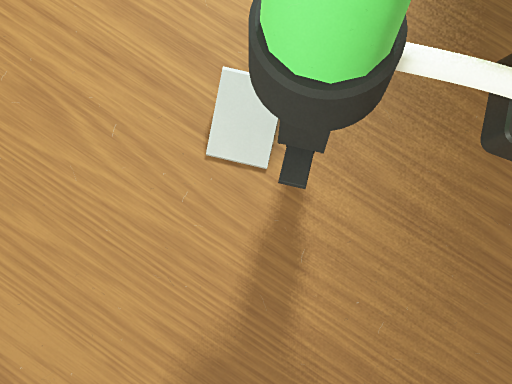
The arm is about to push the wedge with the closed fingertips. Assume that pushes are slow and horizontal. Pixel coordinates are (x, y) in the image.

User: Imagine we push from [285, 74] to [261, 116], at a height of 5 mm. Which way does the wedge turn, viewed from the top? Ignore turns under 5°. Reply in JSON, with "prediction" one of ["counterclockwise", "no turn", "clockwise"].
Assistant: {"prediction": "clockwise"}
